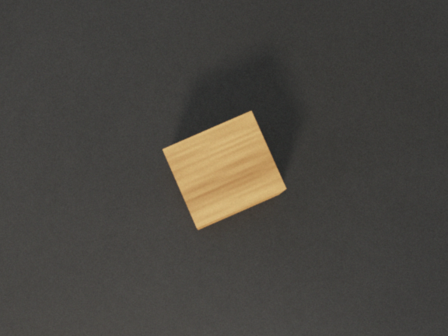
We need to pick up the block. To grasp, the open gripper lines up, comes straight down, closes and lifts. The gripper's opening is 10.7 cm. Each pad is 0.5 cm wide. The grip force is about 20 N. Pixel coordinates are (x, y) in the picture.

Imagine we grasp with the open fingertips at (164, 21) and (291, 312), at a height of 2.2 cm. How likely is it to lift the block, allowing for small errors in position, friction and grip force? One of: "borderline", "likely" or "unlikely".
likely
